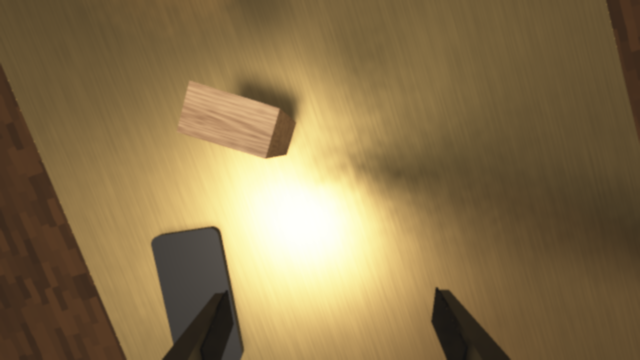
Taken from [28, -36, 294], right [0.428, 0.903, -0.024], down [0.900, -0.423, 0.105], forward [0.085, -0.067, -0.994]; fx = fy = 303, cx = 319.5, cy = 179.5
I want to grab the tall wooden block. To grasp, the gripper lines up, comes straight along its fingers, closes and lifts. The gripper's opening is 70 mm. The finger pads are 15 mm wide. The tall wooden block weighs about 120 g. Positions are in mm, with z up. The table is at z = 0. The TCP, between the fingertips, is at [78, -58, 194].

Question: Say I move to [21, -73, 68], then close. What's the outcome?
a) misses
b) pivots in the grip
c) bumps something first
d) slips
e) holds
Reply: d

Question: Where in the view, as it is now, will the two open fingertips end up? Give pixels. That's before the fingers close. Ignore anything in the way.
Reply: [231, 162] and [324, 159]
